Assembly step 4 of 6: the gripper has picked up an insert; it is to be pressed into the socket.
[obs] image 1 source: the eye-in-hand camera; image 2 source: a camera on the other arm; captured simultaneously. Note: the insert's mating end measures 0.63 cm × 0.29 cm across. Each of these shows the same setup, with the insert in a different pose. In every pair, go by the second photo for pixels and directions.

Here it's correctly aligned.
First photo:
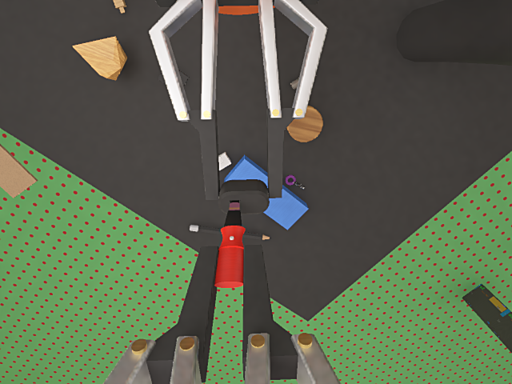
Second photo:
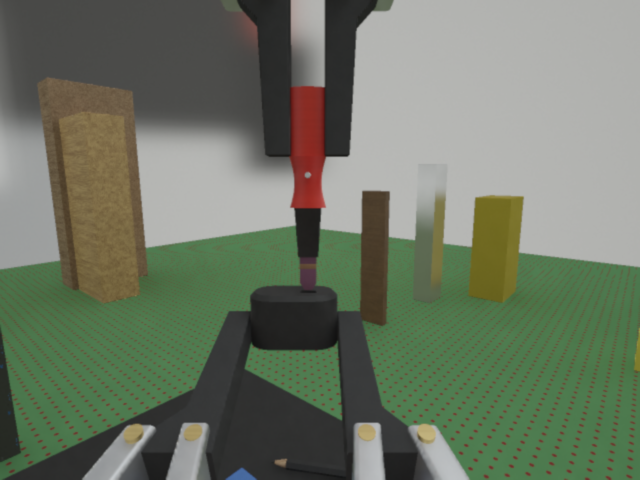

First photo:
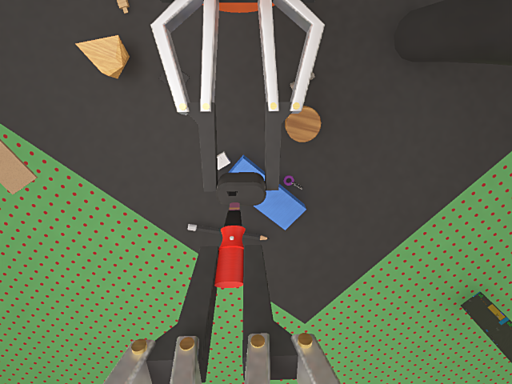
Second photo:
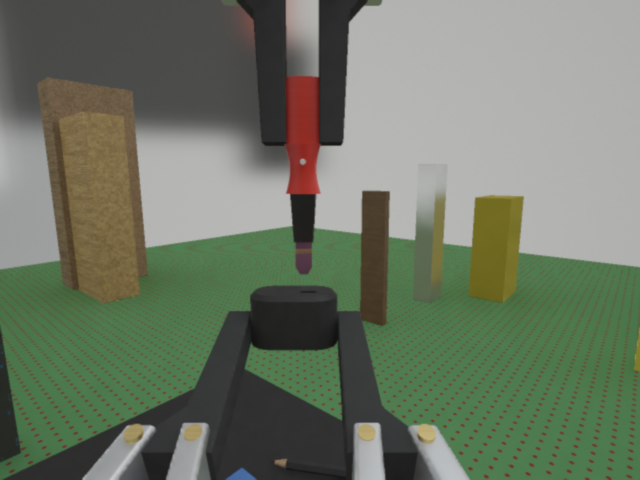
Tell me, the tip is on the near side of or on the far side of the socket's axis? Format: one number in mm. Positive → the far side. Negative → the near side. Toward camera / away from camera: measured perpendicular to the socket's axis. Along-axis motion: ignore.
4
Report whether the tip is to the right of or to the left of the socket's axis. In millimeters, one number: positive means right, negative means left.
-2
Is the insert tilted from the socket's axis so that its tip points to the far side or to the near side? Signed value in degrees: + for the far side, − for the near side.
-1.3
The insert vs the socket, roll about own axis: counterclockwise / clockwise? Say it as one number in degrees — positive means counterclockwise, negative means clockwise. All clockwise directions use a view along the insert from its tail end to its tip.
0.8
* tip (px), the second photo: [304, 274]
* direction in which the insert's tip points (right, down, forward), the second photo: [0.00, 0.99, 0.13]

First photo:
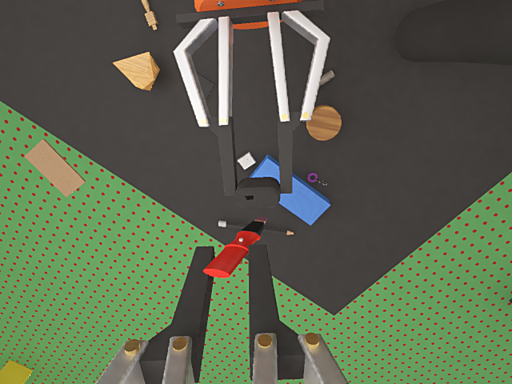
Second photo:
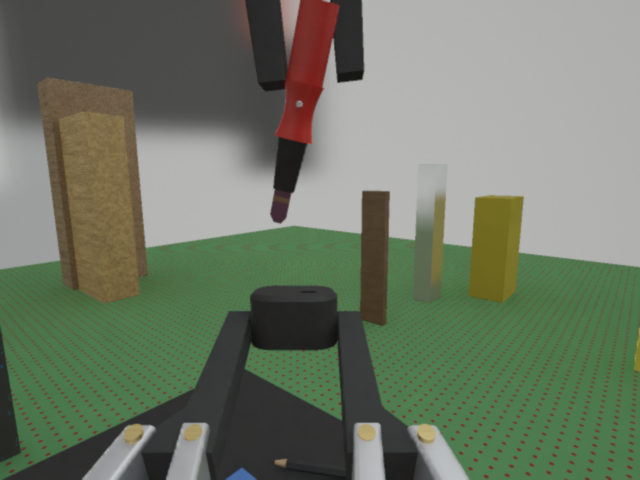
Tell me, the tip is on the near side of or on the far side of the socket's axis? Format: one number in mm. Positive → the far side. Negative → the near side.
3
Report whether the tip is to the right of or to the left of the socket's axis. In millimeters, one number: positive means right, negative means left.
-11
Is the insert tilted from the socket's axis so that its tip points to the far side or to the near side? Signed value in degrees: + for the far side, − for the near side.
13.4
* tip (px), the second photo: [277, 222]
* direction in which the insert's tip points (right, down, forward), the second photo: [-0.22, 0.91, 0.35]

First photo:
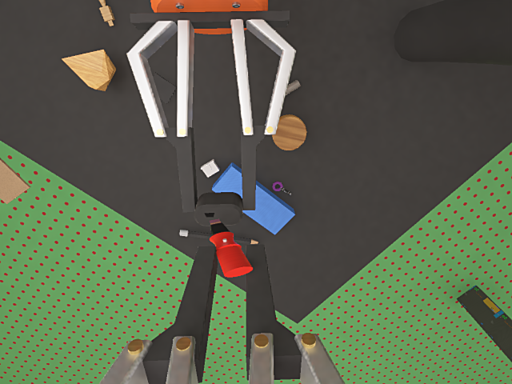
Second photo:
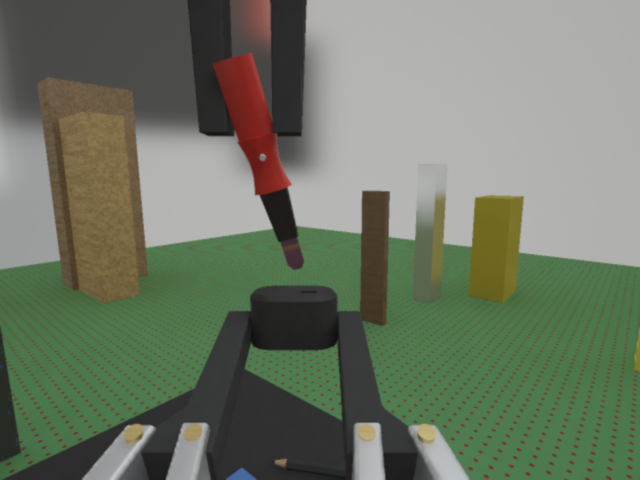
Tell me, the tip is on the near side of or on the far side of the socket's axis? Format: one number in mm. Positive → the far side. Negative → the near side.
-1
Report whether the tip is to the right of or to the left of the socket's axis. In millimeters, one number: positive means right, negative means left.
-4
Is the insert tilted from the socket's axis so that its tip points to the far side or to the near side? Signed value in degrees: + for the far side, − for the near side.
12.5
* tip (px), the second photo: [298, 268]
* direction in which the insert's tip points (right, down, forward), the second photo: [0.25, 0.90, 0.36]

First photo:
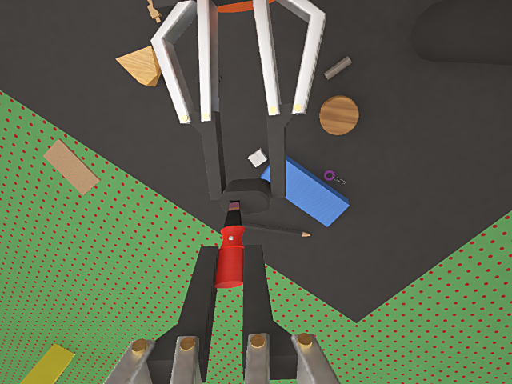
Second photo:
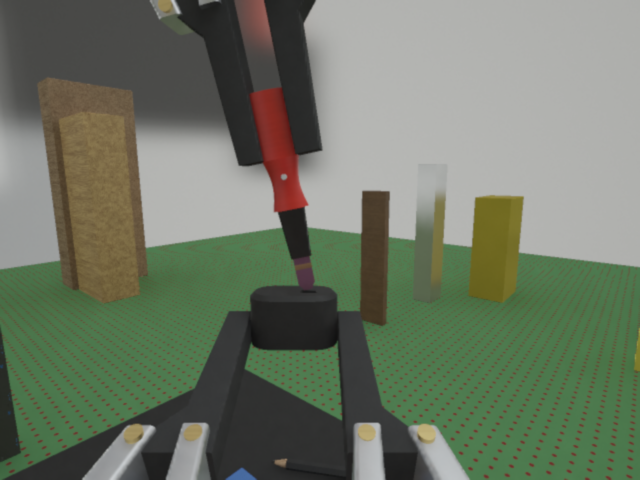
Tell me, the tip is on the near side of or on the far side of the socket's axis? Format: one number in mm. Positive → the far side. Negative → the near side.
0
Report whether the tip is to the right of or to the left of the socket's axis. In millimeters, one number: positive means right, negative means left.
0
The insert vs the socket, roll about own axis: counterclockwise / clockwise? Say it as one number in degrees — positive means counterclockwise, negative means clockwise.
0.7
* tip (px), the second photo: [308, 289]
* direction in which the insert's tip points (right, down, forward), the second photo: [0.20, 0.97, 0.15]

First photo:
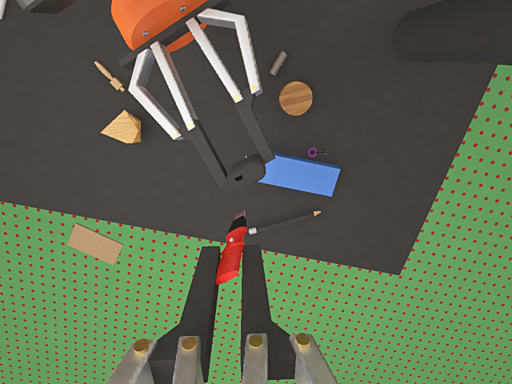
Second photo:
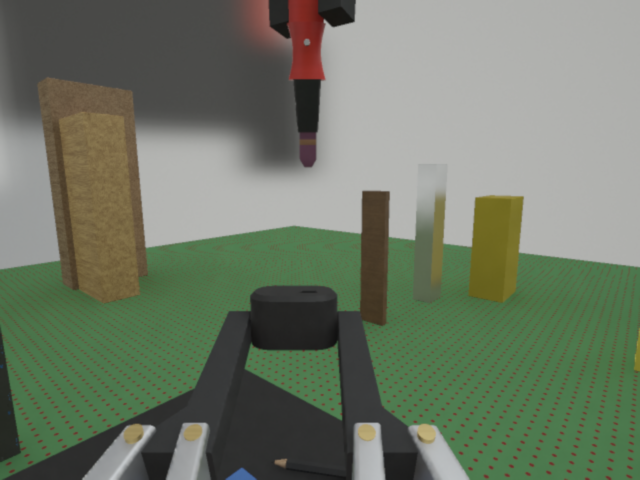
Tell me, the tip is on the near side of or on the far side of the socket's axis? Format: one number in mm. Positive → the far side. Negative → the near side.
8
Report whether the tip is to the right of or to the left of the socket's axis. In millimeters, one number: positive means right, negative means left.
0
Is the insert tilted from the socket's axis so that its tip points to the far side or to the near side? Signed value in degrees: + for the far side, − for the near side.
5.7
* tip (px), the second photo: [308, 167]
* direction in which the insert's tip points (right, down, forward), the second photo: [0.00, 0.97, 0.25]
